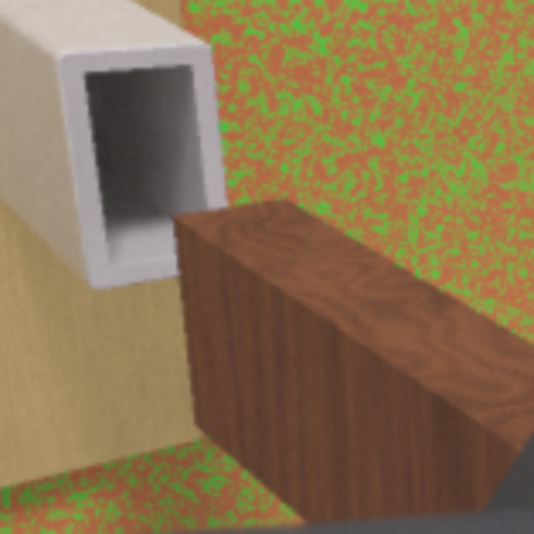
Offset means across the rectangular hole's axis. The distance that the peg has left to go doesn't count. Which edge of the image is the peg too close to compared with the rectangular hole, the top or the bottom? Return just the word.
bottom
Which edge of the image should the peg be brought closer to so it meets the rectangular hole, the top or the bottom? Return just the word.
top
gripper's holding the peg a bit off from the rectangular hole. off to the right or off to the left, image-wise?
to the left
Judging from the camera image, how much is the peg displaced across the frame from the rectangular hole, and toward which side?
3.5 mm toward the left
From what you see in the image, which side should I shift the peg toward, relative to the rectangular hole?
The right
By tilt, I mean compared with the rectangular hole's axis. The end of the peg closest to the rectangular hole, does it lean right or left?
It leans left.
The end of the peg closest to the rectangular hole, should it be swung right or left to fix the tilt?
It should be swung right.
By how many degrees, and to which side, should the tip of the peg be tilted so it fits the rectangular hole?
3° to the right
